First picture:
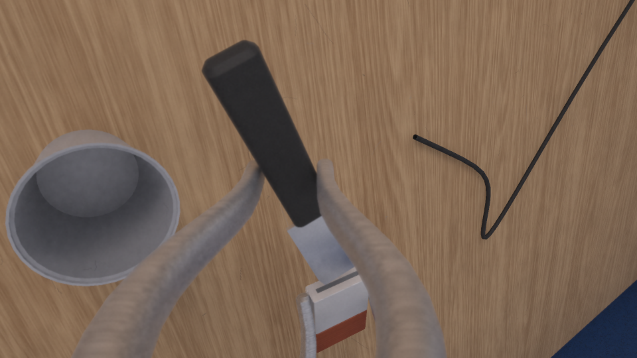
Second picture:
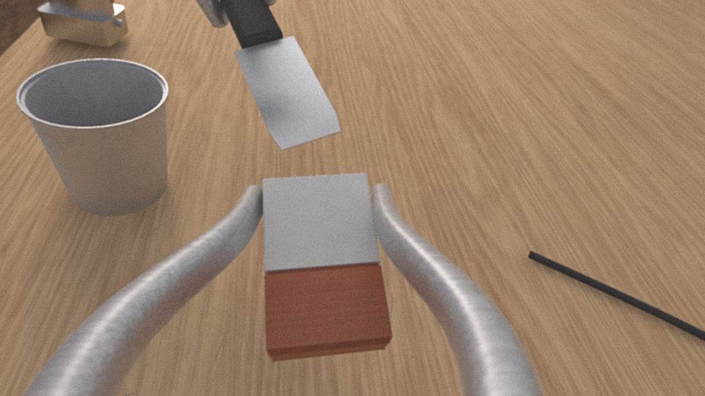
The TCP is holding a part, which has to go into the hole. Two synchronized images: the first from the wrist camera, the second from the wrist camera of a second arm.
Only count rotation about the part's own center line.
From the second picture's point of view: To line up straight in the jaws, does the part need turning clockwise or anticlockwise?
anticlockwise

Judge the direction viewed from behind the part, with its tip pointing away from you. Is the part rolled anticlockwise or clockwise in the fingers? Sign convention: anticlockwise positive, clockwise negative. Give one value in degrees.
+26

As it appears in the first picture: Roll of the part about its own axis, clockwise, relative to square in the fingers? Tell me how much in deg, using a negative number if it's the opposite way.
-26

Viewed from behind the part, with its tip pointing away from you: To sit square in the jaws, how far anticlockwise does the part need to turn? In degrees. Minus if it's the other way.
-26
